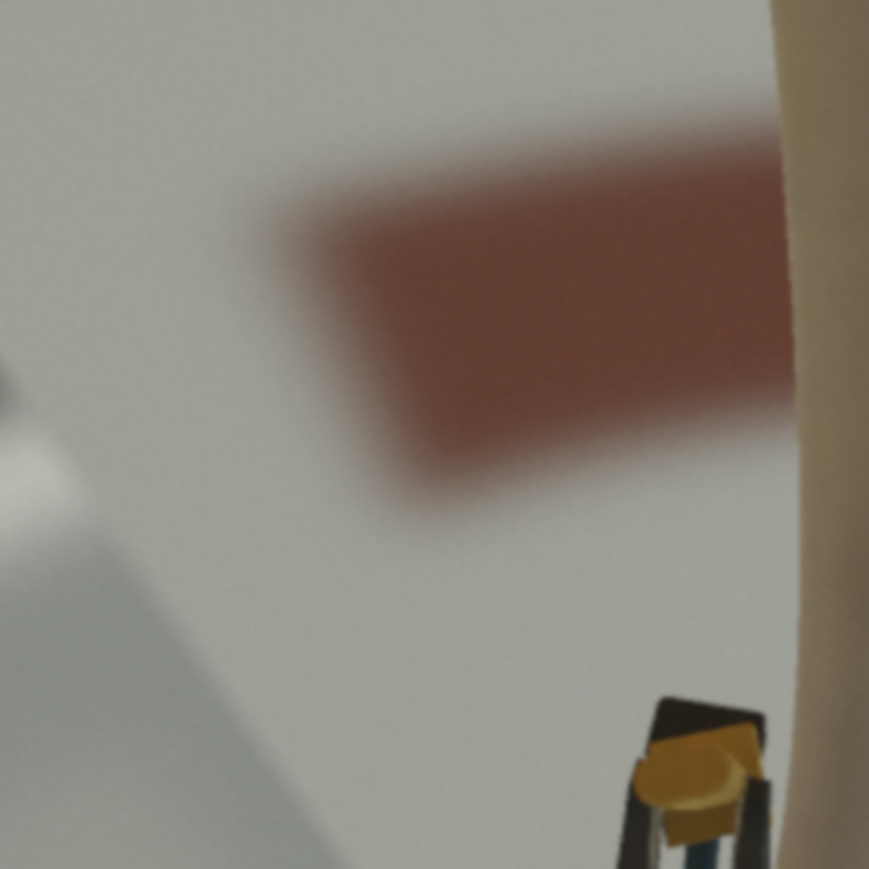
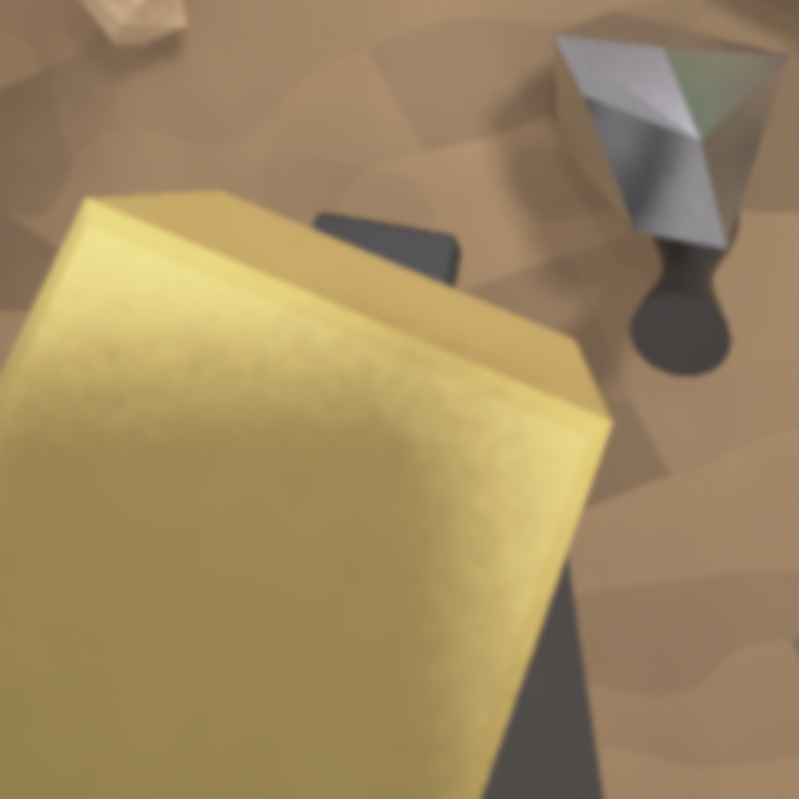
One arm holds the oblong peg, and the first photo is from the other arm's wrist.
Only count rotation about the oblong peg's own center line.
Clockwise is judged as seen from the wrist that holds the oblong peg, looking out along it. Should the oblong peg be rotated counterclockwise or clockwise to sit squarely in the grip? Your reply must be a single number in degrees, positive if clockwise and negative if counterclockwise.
-22
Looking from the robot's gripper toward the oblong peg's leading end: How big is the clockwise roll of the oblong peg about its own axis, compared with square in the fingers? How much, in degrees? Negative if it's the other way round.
22
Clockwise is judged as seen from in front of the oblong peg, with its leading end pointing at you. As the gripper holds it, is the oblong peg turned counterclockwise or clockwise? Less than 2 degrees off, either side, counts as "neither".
counterclockwise
